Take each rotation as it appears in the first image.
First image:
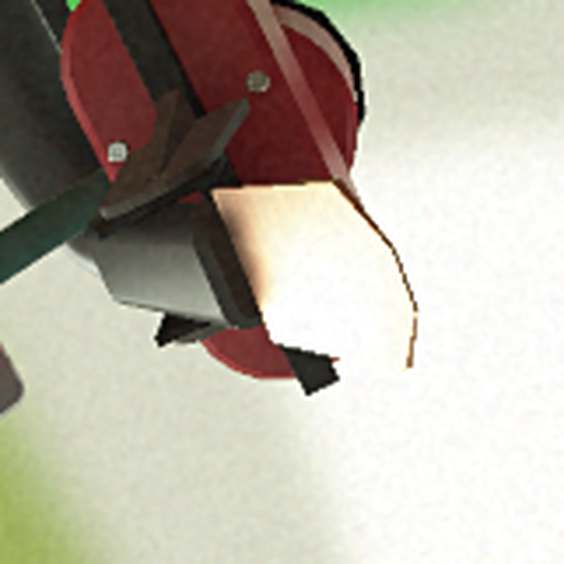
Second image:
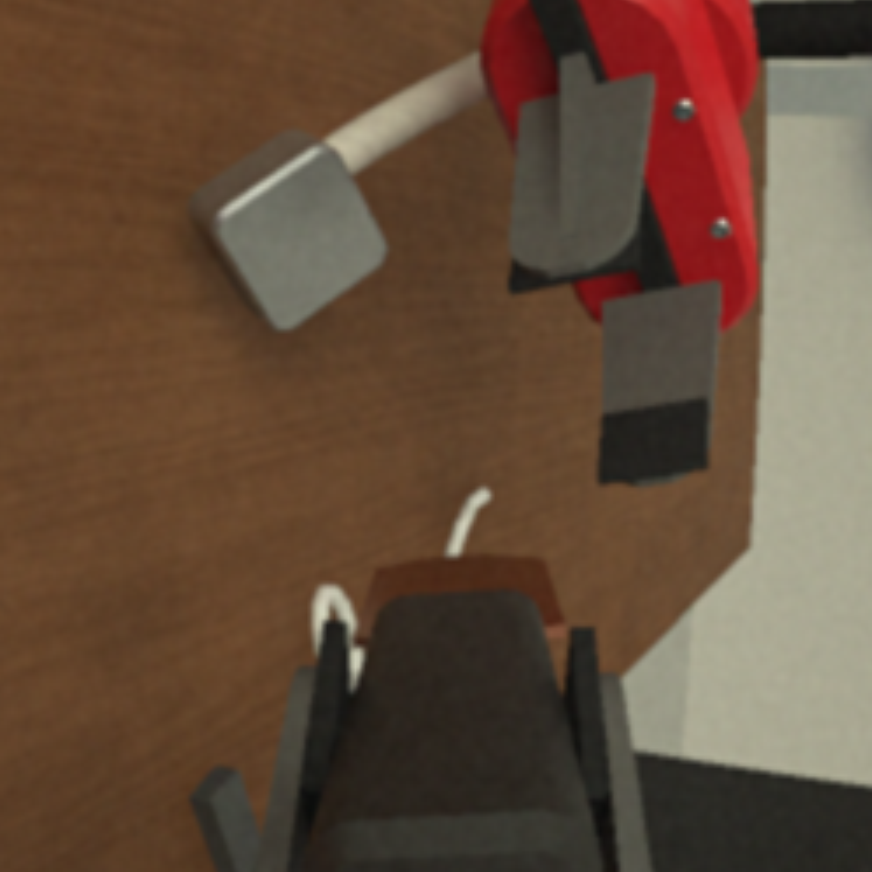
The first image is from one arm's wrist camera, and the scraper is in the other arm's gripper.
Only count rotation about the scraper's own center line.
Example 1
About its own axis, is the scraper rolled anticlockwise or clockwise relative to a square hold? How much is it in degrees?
5° clockwise
